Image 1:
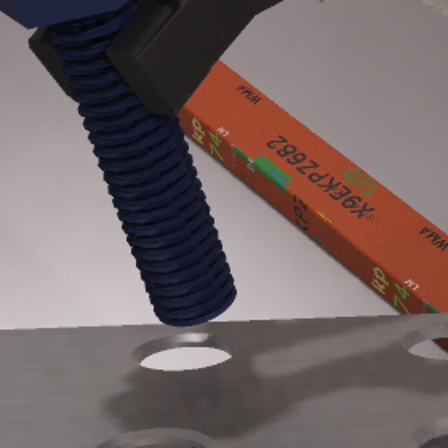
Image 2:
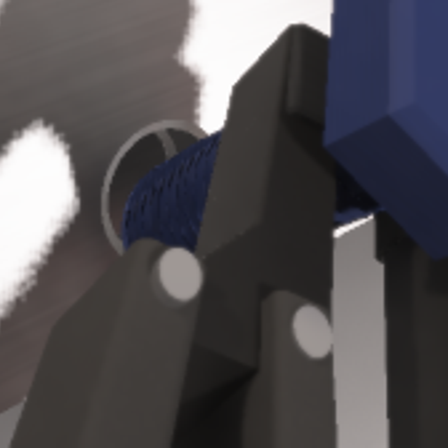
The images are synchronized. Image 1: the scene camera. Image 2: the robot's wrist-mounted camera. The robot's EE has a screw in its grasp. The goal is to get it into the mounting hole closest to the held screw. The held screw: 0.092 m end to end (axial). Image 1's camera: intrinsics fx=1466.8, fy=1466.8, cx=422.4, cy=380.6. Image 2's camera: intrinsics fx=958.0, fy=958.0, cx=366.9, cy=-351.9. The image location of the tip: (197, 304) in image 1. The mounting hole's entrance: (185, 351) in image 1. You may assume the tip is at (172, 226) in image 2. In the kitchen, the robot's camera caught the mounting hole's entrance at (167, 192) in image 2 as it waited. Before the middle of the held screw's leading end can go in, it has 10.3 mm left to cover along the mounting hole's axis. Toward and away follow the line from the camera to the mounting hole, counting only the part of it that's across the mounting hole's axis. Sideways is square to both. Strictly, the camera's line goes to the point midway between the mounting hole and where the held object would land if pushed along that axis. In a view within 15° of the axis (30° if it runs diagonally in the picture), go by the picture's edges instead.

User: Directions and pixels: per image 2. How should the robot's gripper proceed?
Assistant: Tilt the screw's back end 18° toward the bottom of the picture, pivoting on its tip. Shift the screw 4.6 mm toward the top of the picture and 0.6 mm away from the viewer. Then slide it straight in.
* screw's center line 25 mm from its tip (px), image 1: (163, 211)
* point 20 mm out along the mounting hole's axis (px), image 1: (177, 268)
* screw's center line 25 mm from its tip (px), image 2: (239, 192)
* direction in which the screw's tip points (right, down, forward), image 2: [-0.55, 0.58, 0.60]
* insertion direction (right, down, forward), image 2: [-0.48, 0.35, 0.80]
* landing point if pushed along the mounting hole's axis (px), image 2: (154, 218)
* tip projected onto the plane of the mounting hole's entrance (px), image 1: (200, 345)
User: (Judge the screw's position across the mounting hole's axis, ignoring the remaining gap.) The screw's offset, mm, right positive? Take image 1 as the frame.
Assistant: 3.7 mm
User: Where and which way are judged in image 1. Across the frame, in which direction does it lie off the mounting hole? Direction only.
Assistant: right
